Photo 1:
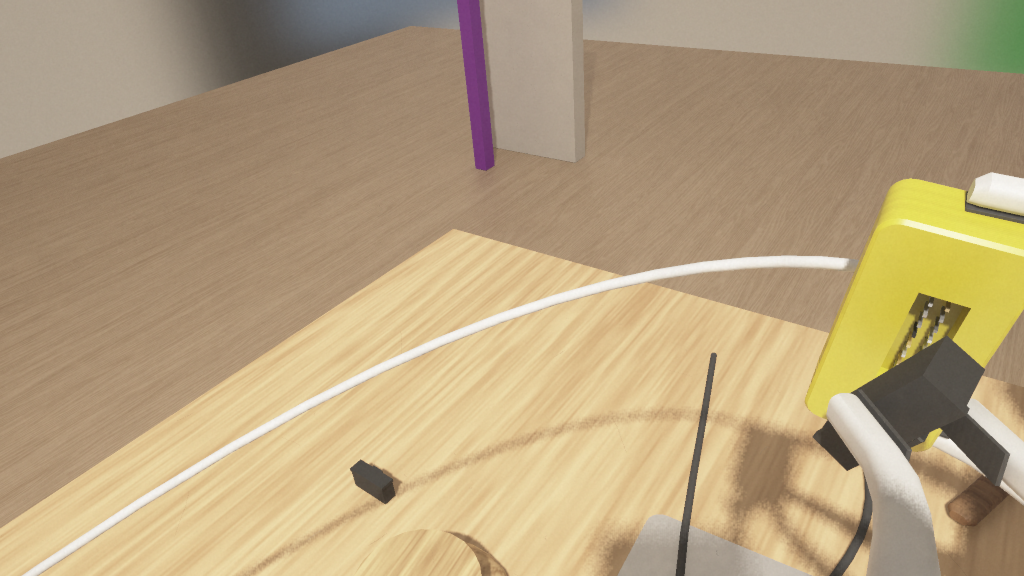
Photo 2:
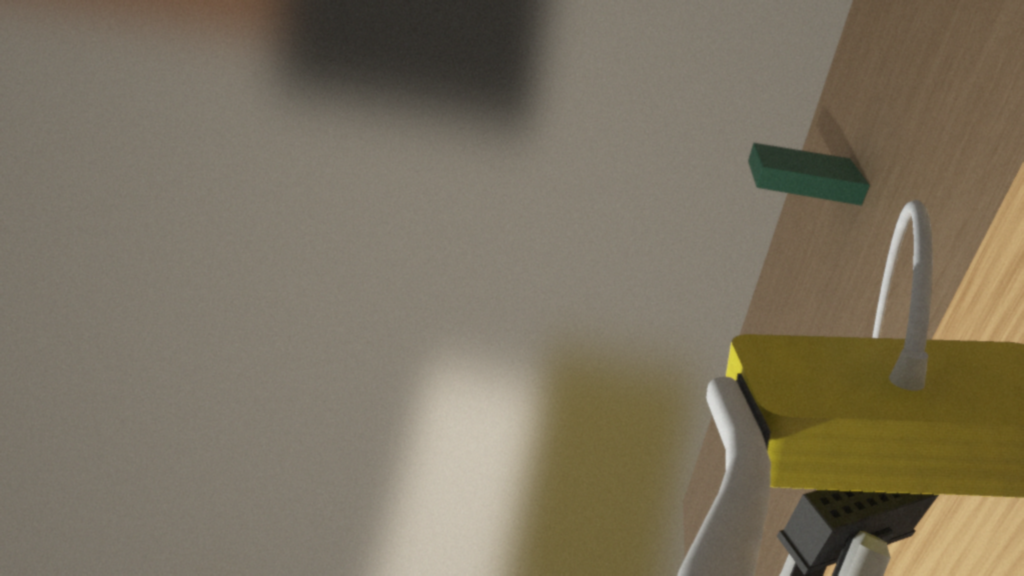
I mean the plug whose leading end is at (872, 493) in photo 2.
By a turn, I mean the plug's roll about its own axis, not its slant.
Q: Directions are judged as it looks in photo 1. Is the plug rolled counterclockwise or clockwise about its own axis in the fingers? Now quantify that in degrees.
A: clockwise, 25.3 degrees
